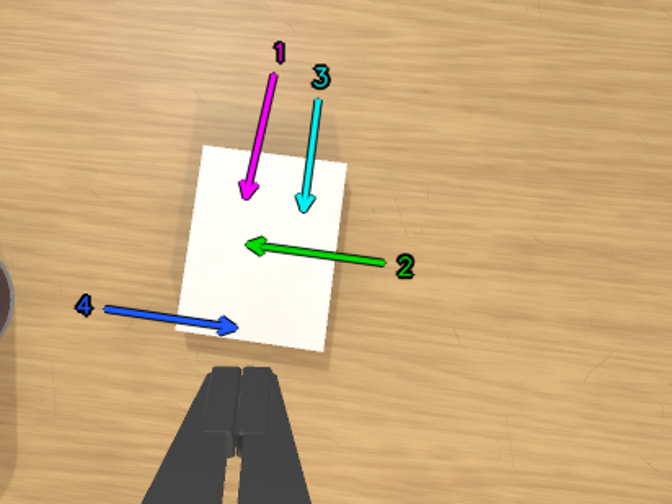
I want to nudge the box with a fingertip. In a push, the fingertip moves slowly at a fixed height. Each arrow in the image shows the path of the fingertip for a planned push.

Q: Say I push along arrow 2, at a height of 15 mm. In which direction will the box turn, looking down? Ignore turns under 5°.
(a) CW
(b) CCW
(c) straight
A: c
